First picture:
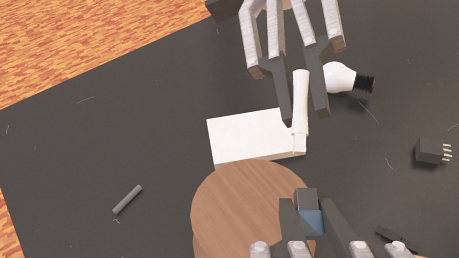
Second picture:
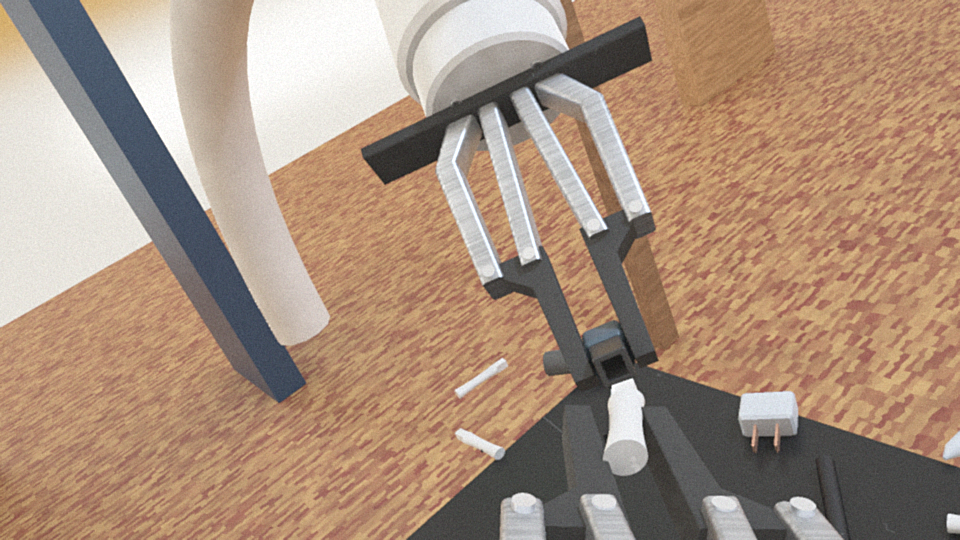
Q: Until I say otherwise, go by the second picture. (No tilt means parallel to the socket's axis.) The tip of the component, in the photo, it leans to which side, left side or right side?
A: right

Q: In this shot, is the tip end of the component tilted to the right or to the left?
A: It's tilted to the right.

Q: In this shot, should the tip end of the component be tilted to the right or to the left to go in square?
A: It should be tilted to the left.

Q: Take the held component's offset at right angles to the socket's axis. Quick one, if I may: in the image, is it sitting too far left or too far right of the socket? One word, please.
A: right

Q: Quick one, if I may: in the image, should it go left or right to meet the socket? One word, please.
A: left

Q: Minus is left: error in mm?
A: 1.0 mm

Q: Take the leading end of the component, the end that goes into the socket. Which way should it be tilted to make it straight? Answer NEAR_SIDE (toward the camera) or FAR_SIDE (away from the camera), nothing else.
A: NEAR_SIDE

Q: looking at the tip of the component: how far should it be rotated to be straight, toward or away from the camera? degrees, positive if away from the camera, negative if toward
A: -8°

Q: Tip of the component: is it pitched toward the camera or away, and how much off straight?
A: Away, 8°

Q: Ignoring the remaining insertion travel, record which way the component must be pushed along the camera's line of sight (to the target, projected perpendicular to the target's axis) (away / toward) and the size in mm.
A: Away, 0.7 mm

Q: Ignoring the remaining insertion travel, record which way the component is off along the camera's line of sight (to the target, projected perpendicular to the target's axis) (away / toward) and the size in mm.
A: Toward, 0.7 mm

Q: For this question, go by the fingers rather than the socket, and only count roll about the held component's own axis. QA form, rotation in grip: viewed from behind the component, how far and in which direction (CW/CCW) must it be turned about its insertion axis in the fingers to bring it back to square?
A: 24° CW
